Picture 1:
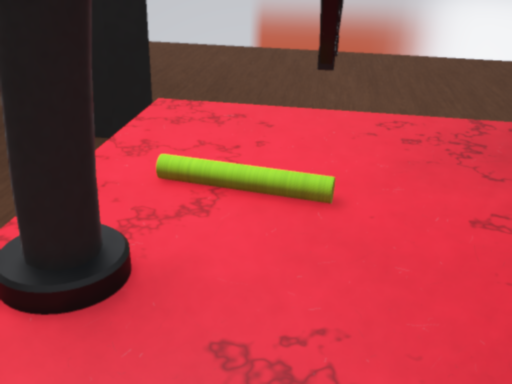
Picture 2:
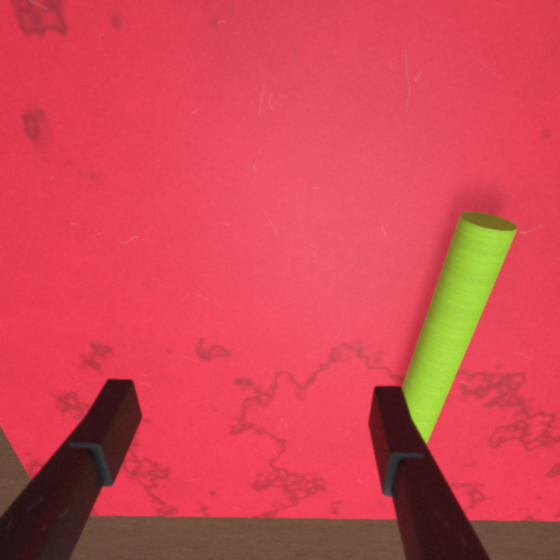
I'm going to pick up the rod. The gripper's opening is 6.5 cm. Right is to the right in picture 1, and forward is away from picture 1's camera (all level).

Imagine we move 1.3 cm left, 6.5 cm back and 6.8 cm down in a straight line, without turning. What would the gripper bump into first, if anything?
Nothing
